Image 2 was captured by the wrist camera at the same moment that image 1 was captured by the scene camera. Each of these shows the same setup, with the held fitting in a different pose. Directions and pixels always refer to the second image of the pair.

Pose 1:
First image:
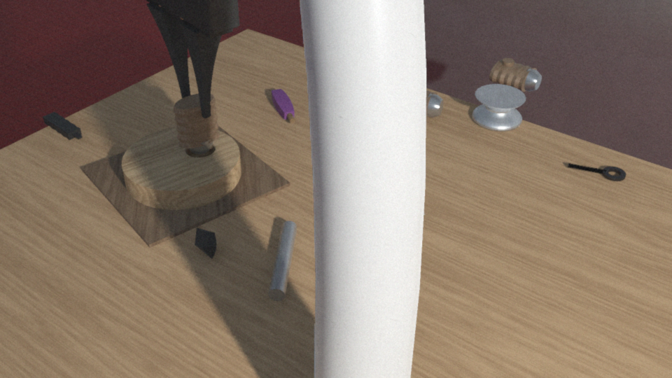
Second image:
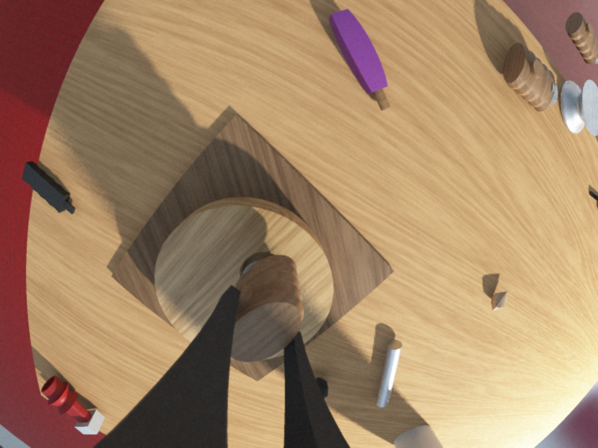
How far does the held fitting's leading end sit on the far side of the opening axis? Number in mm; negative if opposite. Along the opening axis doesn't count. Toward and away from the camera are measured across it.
0.0
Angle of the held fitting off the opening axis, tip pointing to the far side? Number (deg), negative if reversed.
0
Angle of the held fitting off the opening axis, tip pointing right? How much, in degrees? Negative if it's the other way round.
0
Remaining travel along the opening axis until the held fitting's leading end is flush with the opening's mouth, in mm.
0.1 mm

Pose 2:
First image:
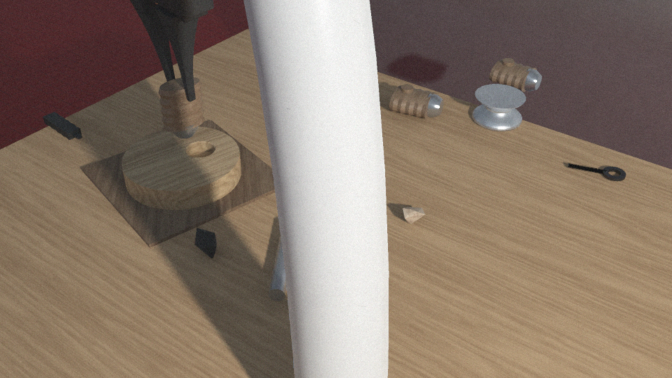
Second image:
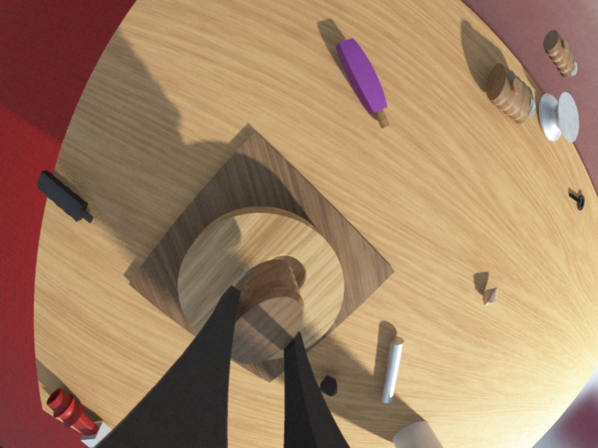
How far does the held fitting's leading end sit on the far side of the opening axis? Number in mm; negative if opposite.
-3.8
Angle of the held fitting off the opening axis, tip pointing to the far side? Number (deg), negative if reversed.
3
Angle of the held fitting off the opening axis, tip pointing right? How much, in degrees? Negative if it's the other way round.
-1
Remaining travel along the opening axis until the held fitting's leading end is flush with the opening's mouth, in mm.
13.3 mm

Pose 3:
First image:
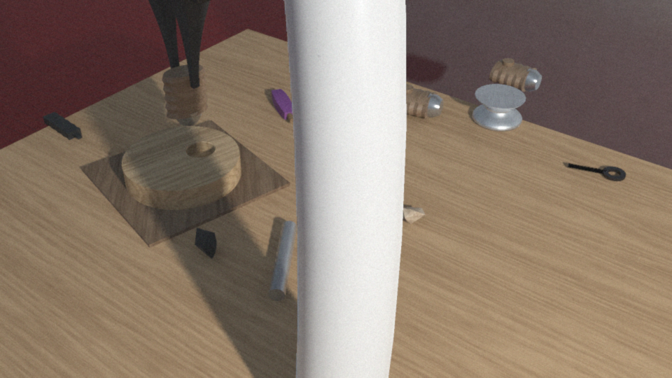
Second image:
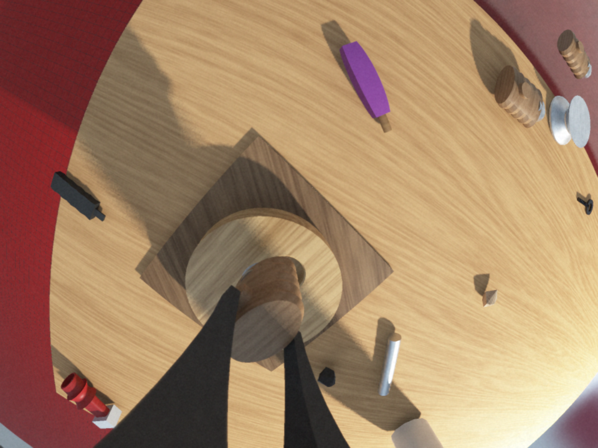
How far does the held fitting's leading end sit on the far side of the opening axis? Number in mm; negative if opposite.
-10.2
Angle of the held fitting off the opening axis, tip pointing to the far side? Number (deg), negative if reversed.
2
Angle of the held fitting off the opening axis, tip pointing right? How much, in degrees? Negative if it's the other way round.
-1
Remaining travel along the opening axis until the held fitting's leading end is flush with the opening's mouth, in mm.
22.2 mm

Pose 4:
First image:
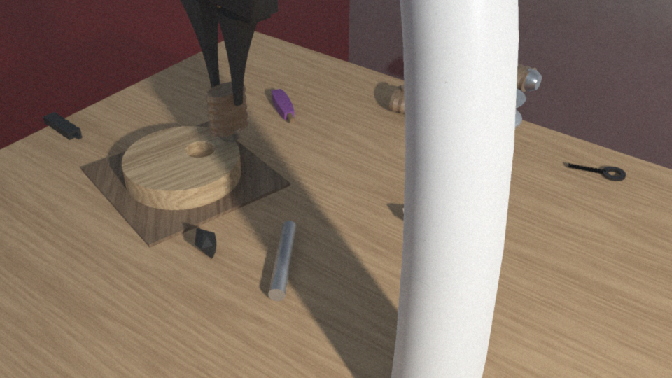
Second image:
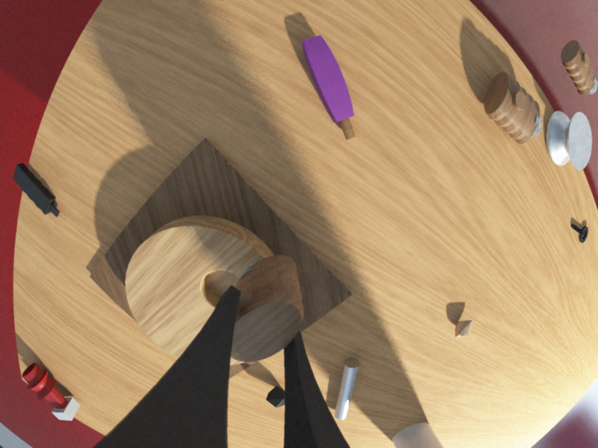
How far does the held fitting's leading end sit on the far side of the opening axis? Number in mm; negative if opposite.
-18.8
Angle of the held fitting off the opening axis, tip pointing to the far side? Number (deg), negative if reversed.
0
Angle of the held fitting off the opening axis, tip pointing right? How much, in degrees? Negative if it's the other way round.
0
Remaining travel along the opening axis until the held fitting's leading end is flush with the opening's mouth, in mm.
5.4 mm

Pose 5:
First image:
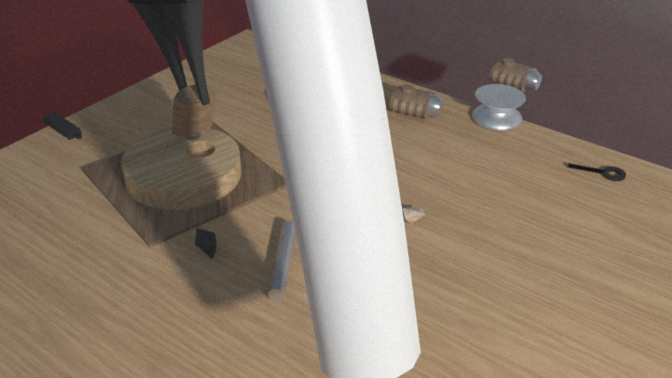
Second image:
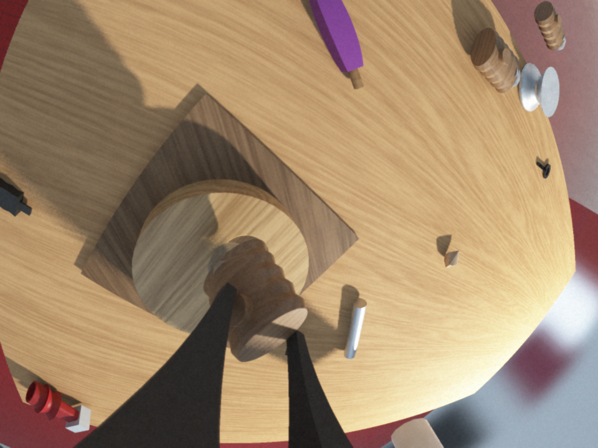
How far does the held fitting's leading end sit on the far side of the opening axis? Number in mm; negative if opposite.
-10.1
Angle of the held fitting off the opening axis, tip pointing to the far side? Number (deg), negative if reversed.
-13
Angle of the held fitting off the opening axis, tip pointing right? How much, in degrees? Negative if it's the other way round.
-13
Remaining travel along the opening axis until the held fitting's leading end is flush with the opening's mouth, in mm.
10.0 mm

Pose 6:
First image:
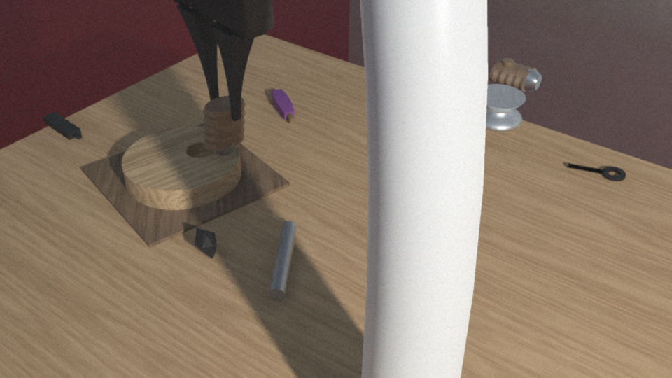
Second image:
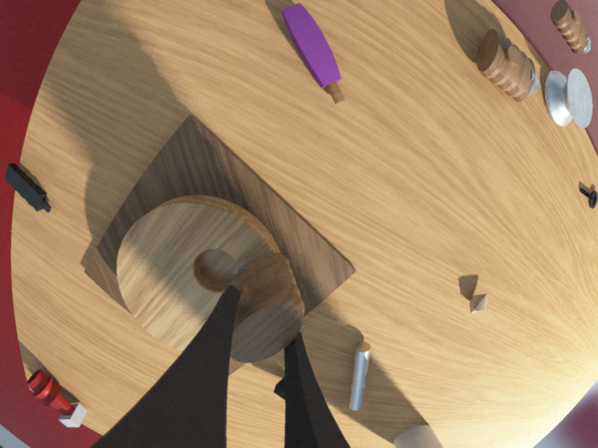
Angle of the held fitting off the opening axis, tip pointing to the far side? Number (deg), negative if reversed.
0
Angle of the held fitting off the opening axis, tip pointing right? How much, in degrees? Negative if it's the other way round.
-7
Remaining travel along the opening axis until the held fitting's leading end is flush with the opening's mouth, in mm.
1.1 mm
